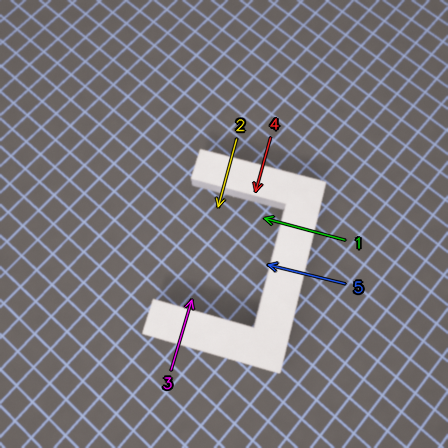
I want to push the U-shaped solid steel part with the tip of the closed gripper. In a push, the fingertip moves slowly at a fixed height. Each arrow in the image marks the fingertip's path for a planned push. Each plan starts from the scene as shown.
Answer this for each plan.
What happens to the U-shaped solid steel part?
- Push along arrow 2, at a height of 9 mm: It slides, and turns counterclockwise by about 15° (seen from above).
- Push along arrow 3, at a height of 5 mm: It slides, and turns clockwise by about 10° (seen from above).
